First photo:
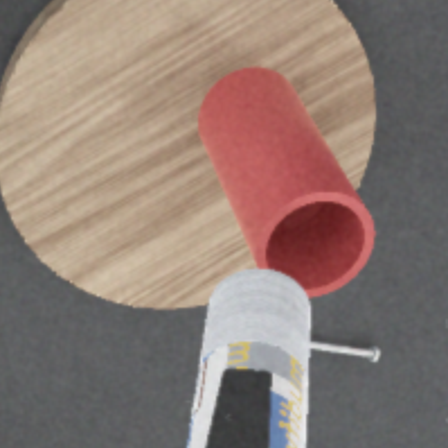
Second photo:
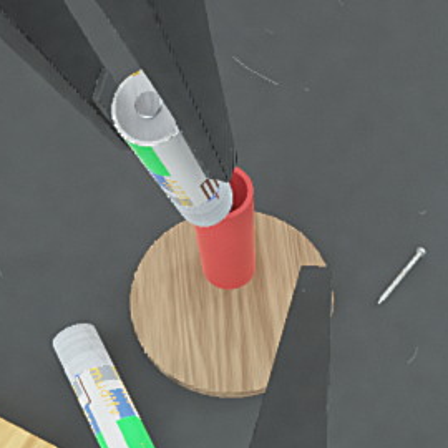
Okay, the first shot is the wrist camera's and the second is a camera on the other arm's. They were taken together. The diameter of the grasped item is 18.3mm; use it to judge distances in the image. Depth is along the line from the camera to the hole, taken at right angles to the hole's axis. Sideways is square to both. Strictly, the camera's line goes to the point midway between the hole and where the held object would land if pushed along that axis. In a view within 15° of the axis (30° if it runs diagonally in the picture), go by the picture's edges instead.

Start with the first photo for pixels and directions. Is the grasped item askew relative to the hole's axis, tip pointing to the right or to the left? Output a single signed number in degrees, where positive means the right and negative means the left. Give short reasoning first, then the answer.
Tip at (259, 310)
10 mm back along its center line: (256, 344)
If it were straight, that would be at (273, 344)
The difference has a component of 15.8 px to the left
At about 5.82 px/mm, that's 15.8 / 5.82 = 2.7 mm
Its back end leans asin(2.7 / 10) = 16° that way, so its tip points to the right
So: 16
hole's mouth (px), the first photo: (315, 246)
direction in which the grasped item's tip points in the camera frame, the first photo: [0.11, -0.67, 0.73]
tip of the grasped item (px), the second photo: (205, 199)
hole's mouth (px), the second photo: (220, 191)
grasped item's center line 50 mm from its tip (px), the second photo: (166, 134)
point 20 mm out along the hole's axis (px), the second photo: (216, 154)
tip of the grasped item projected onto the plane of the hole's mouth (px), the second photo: (209, 225)
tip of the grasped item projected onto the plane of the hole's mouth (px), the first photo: (239, 262)
